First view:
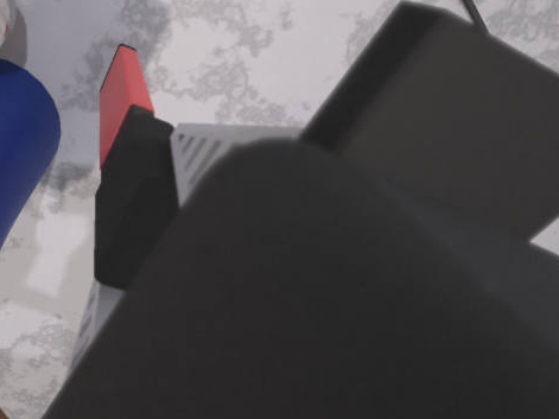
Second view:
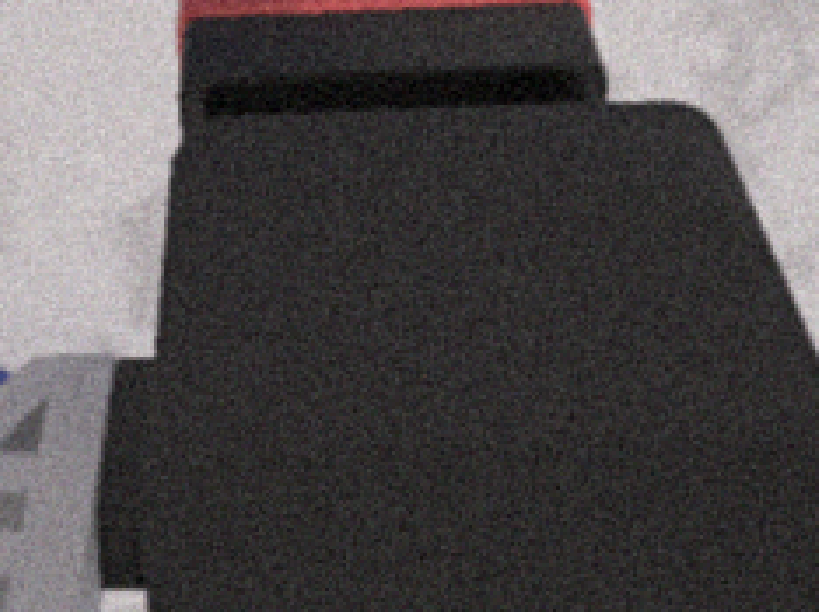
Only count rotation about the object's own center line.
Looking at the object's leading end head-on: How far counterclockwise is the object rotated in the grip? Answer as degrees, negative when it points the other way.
-2
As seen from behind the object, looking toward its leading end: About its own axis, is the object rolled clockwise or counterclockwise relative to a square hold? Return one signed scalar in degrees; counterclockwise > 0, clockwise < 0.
+2
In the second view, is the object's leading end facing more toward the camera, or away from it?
Away
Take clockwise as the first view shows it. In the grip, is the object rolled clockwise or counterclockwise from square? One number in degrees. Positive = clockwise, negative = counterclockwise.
-2
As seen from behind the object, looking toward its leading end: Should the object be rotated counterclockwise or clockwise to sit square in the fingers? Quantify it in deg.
2° clockwise
